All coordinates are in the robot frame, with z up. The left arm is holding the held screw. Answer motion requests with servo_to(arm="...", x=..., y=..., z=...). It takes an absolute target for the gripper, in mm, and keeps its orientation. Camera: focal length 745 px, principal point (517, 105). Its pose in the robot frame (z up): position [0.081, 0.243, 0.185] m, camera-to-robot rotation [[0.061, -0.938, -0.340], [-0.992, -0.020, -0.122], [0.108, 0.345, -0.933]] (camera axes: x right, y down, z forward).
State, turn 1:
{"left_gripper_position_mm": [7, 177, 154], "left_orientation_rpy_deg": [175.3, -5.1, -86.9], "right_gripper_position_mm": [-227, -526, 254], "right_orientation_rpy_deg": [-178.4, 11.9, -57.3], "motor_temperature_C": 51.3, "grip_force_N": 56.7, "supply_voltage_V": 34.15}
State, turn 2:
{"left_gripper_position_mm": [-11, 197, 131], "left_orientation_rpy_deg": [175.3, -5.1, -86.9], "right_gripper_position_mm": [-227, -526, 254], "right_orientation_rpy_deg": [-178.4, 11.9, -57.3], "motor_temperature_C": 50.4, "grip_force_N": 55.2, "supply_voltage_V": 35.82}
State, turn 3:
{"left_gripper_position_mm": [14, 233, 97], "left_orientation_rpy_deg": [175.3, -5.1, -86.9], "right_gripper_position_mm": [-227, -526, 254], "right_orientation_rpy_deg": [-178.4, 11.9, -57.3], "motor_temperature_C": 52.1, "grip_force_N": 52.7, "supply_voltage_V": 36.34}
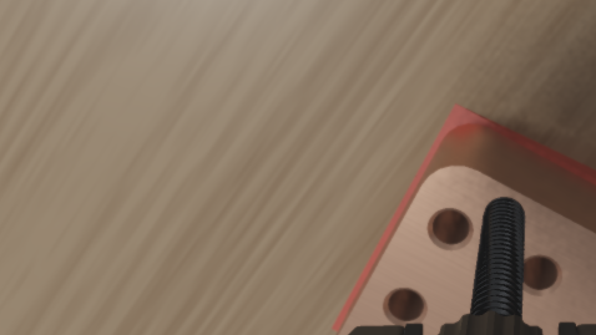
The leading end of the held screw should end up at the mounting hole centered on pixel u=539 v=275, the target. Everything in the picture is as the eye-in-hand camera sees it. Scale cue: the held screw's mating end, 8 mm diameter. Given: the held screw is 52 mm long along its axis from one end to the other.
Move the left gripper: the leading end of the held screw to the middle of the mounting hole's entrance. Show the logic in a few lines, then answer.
Now at [14, 233, 97]
Move by [-29, -12, -23]
x: 14 - 29 = -15
y: 233 - 12 = 221
z: 97 - 23 = 74
Final answer: servo_to(arm="left", x=-15, y=221, z=74)
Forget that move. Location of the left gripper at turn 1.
[7, 177, 154]
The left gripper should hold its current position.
servo_to(arm="left", x=14, y=233, z=97)
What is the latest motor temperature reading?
52.1 C
